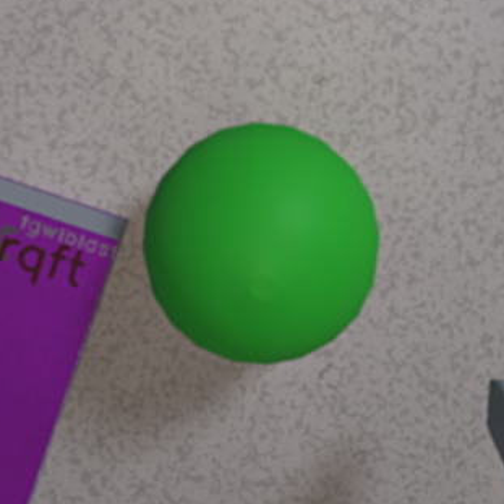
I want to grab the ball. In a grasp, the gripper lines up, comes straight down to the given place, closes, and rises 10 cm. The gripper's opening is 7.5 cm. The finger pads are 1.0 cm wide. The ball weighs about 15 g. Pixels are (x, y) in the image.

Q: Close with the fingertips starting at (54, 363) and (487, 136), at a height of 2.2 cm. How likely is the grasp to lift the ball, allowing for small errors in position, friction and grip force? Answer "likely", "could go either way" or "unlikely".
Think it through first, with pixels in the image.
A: Way in: clear.
The fingers overlap it by 1.5 cm from their tips.
Width at the pads: 3.5 cm
Once gripped, the pads press on it about 10° from head-on.
Weight: about 15 g
Center of mass: (260, 240), 0.1 cm horizontally from the middle of where it's gripped
The pads can hold that.
Answer: likely
